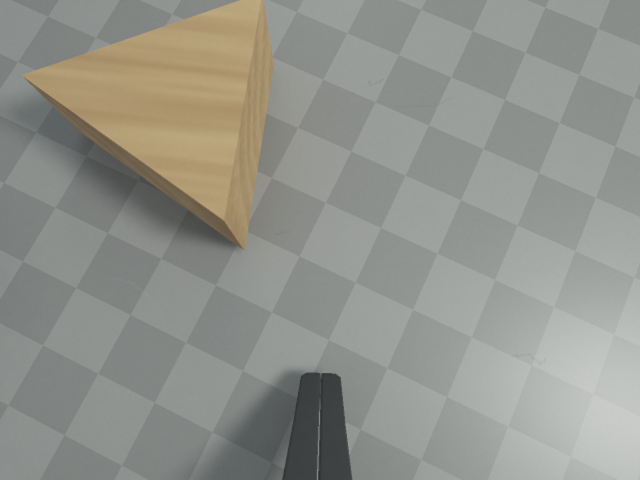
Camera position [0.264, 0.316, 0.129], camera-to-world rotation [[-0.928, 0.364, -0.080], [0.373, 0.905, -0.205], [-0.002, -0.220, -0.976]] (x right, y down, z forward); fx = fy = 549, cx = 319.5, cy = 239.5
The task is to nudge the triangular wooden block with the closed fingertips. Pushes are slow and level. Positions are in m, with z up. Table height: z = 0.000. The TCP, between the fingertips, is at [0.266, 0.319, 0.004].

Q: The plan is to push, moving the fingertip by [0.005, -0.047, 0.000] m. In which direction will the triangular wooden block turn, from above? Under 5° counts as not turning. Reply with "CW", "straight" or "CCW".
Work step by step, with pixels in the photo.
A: The push goes from [320, 378] to [226, 199].
In the photo, it goes mostly up.
The center of mass is at [186, 122]. Projected to the push's height, it's at [196, 140].
The push's line passes through the center of mass.
Pushing up, through the center of mass, slides it with almost no turn.
Answer: straight
